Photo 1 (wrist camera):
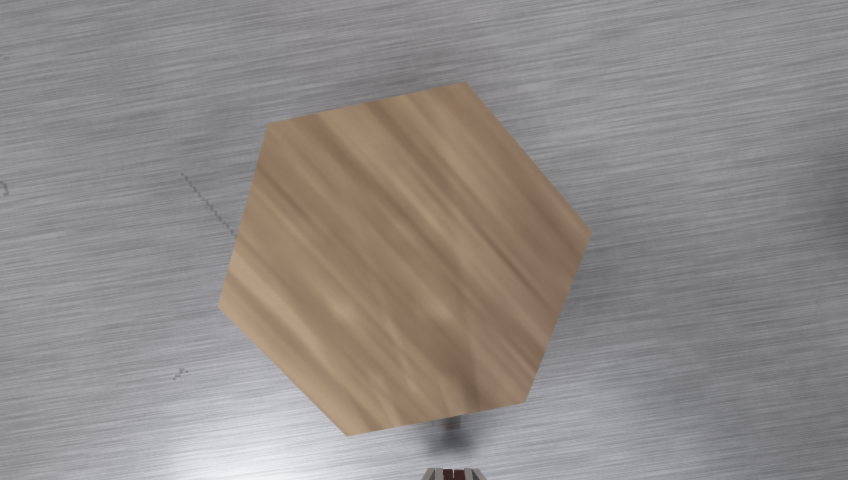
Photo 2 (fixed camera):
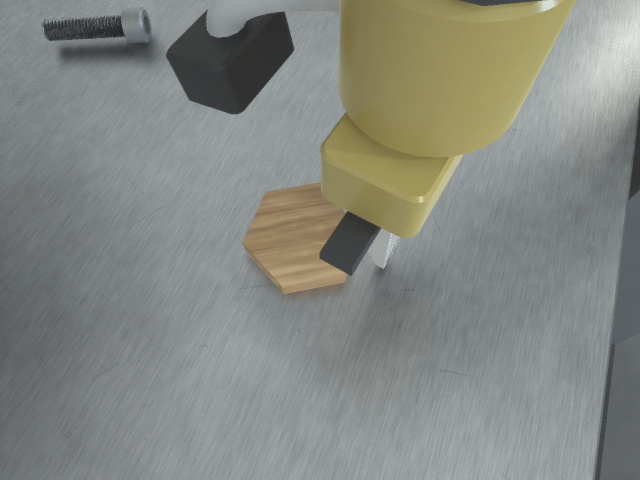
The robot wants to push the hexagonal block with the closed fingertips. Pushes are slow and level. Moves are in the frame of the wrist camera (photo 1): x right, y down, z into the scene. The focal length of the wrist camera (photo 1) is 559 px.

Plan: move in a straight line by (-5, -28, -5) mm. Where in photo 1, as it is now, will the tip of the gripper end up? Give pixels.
(428, 355)

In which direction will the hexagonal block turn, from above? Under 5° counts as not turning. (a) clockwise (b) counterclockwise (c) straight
c

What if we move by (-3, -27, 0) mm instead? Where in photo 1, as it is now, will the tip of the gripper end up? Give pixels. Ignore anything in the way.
(441, 357)
